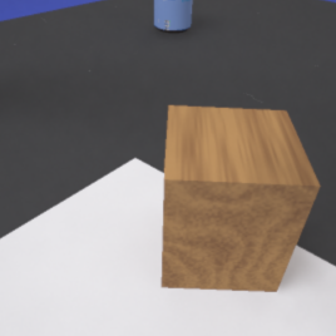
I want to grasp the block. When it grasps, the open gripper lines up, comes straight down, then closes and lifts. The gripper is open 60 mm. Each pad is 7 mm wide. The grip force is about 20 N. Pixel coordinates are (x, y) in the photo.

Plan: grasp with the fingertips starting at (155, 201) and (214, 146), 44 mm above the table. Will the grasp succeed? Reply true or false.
false
